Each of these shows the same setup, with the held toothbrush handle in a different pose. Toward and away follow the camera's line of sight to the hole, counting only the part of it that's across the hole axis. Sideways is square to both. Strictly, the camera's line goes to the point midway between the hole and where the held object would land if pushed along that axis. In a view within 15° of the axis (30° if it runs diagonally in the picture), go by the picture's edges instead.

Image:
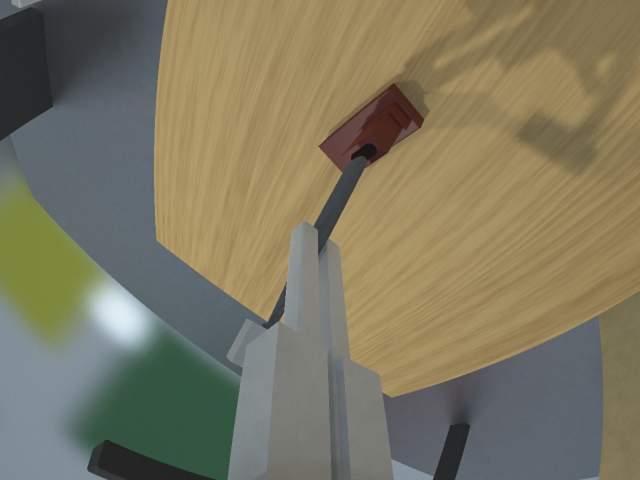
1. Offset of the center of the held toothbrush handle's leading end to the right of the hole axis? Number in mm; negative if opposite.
-0.3
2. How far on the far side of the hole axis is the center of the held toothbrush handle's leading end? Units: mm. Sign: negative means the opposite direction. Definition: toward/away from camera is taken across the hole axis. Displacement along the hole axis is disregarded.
2.5
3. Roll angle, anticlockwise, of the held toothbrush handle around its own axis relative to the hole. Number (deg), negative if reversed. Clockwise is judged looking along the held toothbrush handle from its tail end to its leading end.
-4
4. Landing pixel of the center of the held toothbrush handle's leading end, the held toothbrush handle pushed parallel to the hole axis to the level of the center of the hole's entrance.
(361, 157)
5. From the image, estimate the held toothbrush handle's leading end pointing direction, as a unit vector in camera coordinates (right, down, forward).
[0.44, -0.83, 0.34]

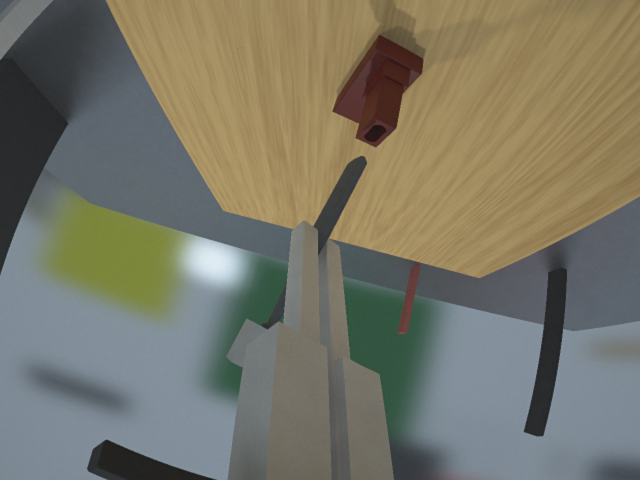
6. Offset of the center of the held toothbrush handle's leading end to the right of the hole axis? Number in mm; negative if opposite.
-5.3
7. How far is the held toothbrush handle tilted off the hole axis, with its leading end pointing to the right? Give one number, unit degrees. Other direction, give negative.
11
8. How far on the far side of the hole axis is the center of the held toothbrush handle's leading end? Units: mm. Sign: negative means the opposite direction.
4.3
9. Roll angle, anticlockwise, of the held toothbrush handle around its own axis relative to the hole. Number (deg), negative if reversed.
-15
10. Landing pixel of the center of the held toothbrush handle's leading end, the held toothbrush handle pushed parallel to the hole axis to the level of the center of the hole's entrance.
(365, 135)
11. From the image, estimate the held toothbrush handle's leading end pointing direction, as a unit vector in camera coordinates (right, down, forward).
[0.44, -0.83, 0.34]

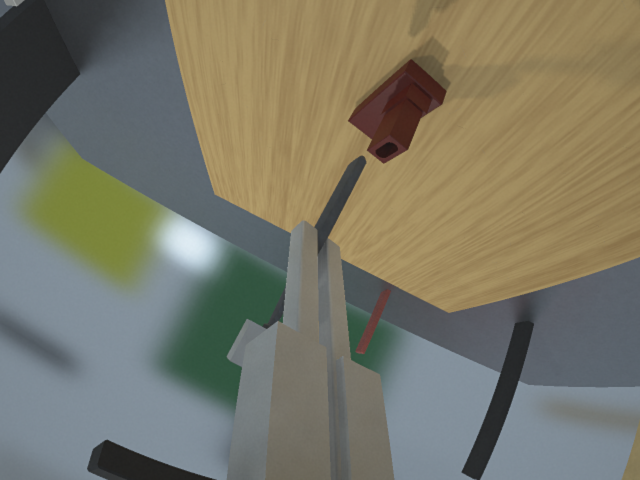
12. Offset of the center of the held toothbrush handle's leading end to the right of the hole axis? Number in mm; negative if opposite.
-12.2
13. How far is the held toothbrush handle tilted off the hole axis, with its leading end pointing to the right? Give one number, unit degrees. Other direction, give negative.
1
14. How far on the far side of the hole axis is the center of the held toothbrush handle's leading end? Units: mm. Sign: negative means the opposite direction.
-4.2
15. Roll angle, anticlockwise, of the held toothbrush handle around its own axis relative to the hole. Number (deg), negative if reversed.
-1
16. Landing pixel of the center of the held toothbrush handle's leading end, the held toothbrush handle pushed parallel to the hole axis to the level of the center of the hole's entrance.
(370, 137)
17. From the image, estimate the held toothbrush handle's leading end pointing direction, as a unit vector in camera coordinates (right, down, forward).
[0.44, -0.83, 0.34]

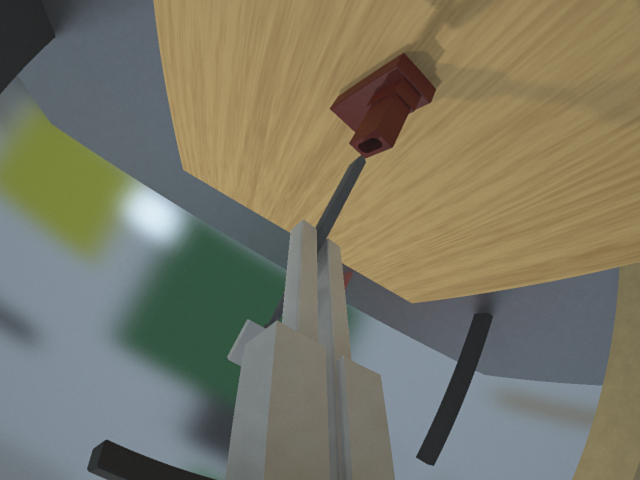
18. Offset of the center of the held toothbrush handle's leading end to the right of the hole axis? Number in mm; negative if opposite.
-1.6
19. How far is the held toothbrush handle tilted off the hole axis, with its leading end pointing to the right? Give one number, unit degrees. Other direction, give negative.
0
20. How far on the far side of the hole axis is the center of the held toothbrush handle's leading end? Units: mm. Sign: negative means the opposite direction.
0.7
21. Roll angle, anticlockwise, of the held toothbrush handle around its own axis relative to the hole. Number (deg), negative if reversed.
12
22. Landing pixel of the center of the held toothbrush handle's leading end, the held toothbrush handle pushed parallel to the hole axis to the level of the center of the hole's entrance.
(367, 145)
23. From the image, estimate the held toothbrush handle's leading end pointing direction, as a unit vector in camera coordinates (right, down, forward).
[0.44, -0.83, 0.34]

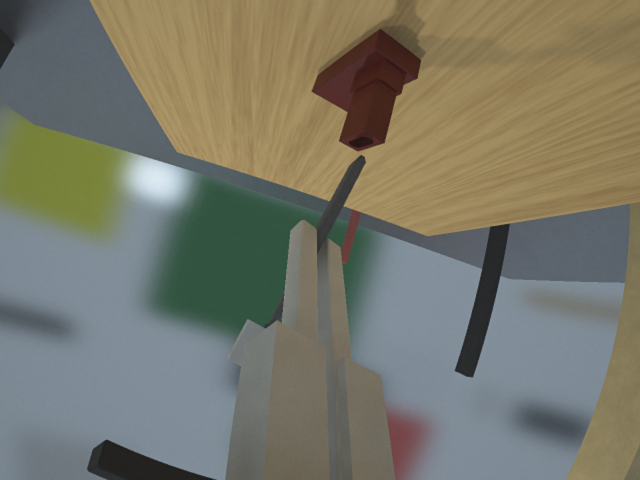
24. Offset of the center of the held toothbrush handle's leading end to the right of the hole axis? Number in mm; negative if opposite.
2.1
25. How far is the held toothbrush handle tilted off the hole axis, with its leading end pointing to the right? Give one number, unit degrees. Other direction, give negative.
10
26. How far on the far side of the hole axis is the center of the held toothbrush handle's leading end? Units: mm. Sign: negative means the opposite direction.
5.0
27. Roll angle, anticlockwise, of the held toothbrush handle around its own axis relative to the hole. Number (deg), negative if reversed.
13
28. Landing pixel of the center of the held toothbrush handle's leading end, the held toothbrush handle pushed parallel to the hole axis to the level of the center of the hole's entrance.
(363, 146)
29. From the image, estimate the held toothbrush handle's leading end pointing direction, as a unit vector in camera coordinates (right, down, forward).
[0.44, -0.83, 0.34]

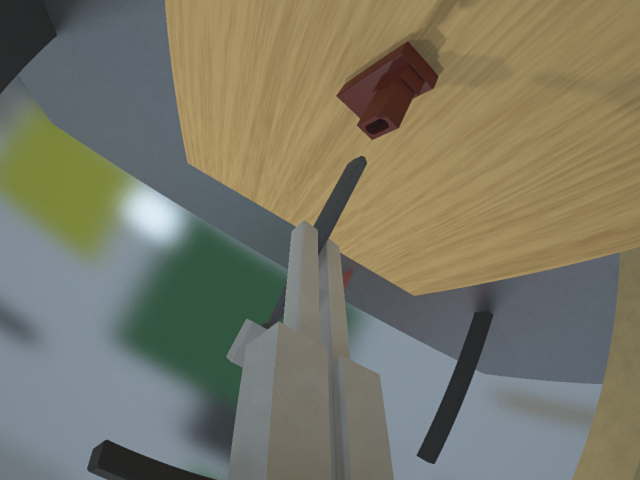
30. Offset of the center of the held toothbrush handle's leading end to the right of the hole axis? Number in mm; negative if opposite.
0.0
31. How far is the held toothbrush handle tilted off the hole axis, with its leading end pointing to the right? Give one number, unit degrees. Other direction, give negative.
0
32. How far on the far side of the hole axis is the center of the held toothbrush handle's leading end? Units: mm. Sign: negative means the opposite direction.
0.0
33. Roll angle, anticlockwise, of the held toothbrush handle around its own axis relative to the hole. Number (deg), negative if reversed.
0
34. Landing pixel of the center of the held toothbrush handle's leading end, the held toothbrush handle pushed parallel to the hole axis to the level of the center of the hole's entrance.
(376, 126)
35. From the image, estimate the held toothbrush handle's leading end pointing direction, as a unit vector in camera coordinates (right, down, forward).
[0.44, -0.83, 0.34]

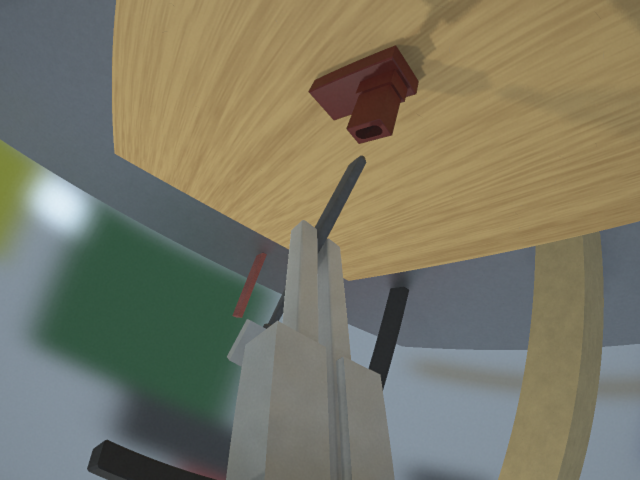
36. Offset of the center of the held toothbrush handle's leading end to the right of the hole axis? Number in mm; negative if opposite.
-0.2
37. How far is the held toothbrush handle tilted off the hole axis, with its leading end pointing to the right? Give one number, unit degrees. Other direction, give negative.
8
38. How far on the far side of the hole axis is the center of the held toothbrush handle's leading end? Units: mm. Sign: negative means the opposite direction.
-0.3
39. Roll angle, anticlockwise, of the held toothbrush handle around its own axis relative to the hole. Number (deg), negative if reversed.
23
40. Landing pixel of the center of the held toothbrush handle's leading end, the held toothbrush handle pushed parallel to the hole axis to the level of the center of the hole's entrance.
(368, 132)
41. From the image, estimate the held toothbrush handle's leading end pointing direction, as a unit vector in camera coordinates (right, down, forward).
[0.44, -0.83, 0.34]

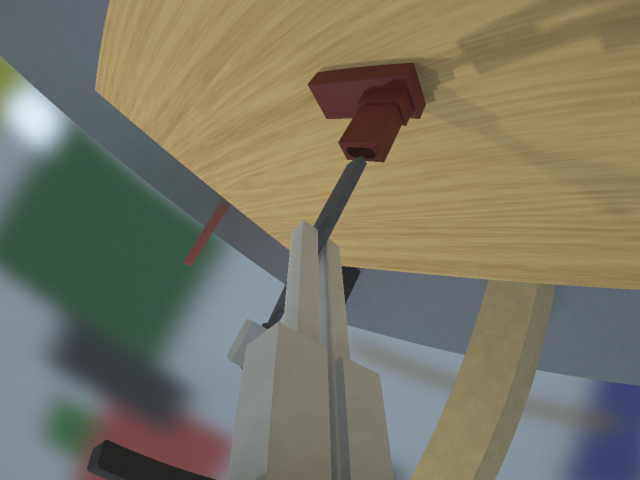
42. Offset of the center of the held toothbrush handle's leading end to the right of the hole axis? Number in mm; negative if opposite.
1.2
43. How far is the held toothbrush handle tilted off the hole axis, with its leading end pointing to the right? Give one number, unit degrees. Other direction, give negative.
0
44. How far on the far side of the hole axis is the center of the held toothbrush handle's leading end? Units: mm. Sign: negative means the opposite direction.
2.9
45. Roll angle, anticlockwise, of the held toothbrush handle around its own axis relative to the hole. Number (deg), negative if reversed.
27
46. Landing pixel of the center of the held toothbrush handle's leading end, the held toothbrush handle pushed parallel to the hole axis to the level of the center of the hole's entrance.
(361, 156)
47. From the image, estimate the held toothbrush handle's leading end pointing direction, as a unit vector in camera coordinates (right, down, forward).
[0.44, -0.83, 0.35]
